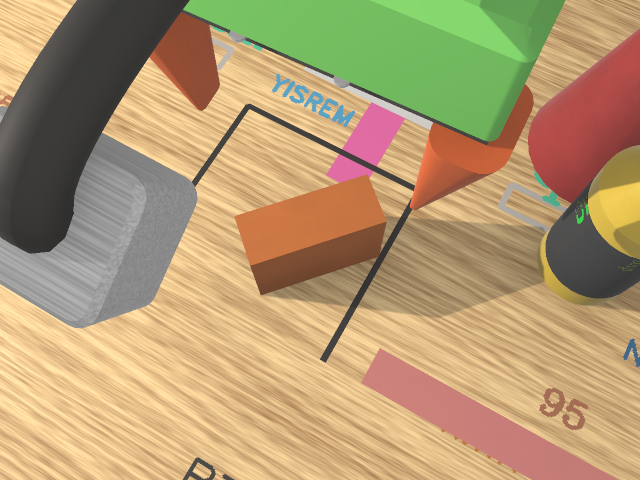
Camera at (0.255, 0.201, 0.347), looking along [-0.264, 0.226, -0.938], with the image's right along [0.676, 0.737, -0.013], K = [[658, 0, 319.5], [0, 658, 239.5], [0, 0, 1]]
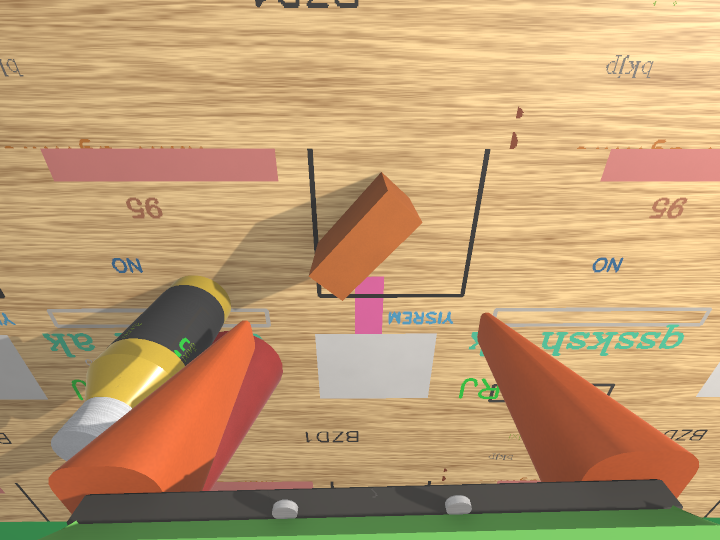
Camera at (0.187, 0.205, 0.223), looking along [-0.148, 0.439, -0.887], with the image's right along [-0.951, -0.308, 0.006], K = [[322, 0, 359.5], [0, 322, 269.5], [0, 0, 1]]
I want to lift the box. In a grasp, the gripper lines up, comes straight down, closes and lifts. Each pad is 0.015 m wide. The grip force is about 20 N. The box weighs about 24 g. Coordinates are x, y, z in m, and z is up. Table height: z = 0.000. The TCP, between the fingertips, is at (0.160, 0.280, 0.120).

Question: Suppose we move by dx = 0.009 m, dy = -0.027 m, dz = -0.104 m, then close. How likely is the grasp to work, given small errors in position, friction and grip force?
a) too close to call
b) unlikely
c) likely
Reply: a

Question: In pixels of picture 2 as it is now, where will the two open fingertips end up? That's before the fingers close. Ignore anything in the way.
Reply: (291, 195) and (431, 190)

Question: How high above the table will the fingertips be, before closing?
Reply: 0.016 m
